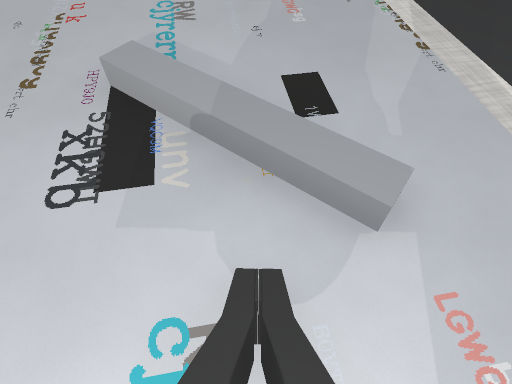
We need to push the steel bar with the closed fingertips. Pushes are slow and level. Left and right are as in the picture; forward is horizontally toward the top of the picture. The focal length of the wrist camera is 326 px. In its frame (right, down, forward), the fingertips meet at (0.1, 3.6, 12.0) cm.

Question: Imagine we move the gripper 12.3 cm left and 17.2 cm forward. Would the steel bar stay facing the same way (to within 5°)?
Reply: Yes.

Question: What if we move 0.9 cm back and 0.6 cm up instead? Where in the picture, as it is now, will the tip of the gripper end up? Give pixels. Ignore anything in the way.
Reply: (258, 306)
